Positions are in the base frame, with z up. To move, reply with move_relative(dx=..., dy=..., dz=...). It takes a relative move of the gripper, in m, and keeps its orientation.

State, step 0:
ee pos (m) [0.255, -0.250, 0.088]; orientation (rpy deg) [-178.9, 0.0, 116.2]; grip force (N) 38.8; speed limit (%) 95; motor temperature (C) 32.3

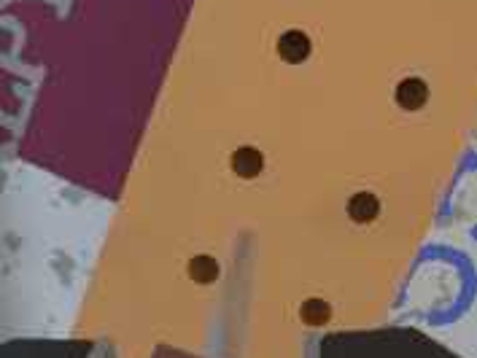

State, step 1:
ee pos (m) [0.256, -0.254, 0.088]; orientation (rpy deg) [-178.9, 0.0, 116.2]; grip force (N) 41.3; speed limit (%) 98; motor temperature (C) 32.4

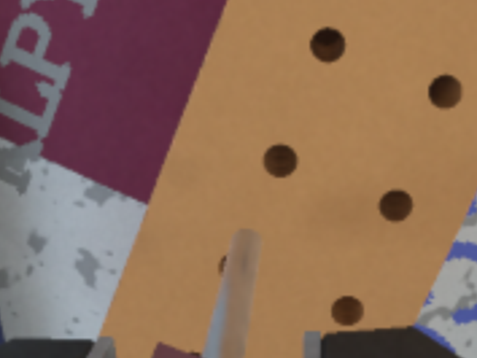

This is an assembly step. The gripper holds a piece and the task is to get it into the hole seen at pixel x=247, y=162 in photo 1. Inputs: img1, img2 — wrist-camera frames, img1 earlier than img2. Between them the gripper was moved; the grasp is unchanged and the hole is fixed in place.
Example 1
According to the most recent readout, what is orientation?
[-178.9, 0.0, 116.2]

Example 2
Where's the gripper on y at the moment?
-0.254
